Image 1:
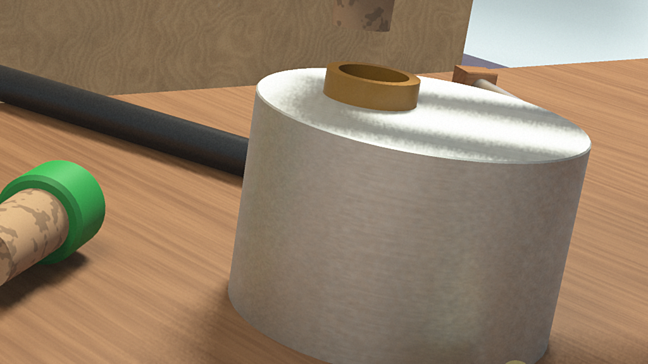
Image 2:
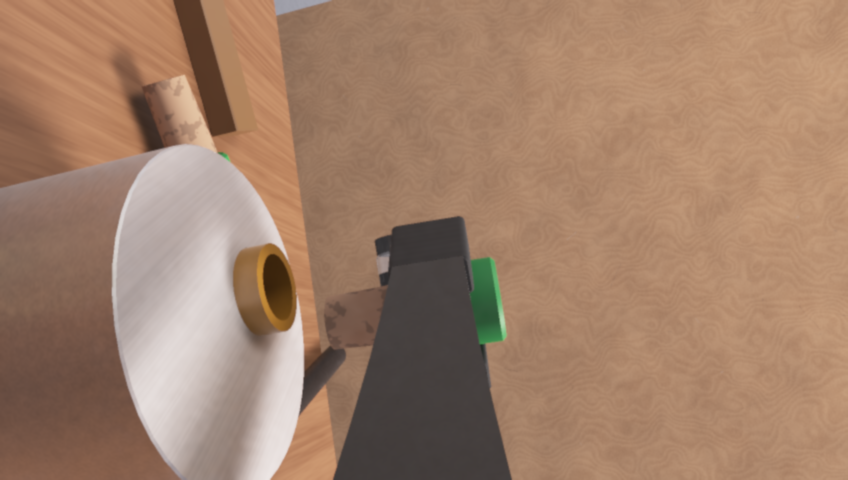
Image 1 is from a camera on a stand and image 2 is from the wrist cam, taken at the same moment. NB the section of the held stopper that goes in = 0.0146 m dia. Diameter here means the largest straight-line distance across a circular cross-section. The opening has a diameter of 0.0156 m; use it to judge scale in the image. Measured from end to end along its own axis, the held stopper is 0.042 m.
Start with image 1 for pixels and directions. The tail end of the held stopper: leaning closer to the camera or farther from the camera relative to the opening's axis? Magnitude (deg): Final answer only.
4° farther

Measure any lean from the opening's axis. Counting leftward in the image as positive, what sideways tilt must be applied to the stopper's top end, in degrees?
-2°

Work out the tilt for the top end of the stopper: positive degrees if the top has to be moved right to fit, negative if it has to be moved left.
+2°

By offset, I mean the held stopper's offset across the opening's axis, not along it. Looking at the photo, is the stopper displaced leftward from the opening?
Yes

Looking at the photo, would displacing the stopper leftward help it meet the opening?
No

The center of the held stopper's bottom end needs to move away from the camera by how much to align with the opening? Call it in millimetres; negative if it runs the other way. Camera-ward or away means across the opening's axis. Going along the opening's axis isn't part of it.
-16

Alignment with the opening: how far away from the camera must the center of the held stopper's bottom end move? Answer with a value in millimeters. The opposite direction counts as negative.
-16

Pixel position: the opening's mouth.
[373, 73]

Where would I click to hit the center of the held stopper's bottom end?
[360, 26]

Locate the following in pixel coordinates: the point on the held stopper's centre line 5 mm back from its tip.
[363, 4]

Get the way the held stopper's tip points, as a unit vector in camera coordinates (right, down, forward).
[-0.13, 0.97, 0.22]

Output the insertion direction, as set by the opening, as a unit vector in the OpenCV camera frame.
[-0.15, 0.95, 0.28]

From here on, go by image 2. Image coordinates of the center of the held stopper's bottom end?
[332, 322]

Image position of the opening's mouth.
[278, 287]

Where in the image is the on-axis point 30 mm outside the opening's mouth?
[404, 262]

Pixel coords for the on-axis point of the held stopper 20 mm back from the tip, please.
[411, 311]

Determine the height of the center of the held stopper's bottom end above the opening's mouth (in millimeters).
7

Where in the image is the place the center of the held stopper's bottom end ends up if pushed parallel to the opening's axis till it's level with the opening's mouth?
[306, 327]

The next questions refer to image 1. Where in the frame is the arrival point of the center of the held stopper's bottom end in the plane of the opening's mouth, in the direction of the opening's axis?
[355, 55]

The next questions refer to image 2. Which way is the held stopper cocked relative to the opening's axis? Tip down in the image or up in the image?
Up

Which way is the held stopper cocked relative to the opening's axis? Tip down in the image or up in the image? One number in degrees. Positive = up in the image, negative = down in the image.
+2
